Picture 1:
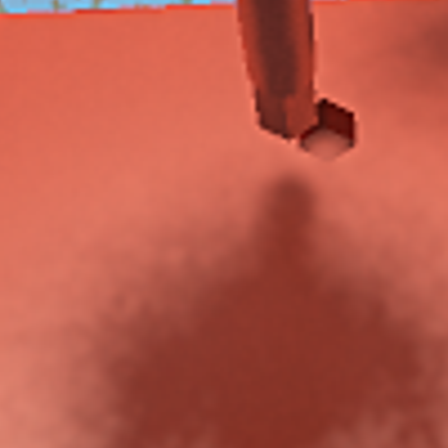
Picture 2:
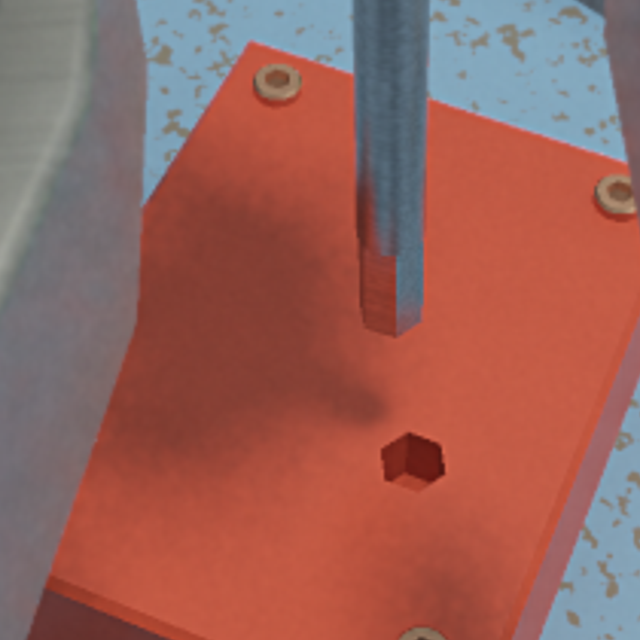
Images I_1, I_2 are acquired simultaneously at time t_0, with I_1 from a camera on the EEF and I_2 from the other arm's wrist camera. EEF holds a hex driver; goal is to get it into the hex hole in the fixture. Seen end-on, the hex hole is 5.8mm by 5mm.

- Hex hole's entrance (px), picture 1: [326, 130]
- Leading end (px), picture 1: [287, 110]
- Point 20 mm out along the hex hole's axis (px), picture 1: [326, 29]
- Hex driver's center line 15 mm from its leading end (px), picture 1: [278, 38]
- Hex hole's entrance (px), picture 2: [413, 461]
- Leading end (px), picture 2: [390, 314]
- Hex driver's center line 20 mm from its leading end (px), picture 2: [390, 136]
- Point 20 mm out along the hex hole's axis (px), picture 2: [424, 314]
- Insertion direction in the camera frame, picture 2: [-0.03, 0.71, 0.70]
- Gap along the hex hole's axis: 14 mm
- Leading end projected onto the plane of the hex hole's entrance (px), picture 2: [385, 414]
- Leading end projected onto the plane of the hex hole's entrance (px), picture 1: [289, 175]
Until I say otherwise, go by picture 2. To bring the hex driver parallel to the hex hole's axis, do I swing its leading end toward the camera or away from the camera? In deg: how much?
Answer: 3° away
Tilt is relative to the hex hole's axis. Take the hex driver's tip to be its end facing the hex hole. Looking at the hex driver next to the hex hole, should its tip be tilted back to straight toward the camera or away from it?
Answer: Its tip should be tilted back away from the camera.
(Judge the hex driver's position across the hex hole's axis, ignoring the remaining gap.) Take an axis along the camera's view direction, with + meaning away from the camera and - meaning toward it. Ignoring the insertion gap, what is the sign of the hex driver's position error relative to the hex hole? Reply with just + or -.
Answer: +
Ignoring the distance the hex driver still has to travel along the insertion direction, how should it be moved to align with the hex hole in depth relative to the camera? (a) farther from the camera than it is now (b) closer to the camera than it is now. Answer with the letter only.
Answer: b
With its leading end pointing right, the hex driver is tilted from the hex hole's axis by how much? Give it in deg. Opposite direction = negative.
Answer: 2
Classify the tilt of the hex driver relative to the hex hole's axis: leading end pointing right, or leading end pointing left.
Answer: Right
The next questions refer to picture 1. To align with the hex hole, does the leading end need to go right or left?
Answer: Right
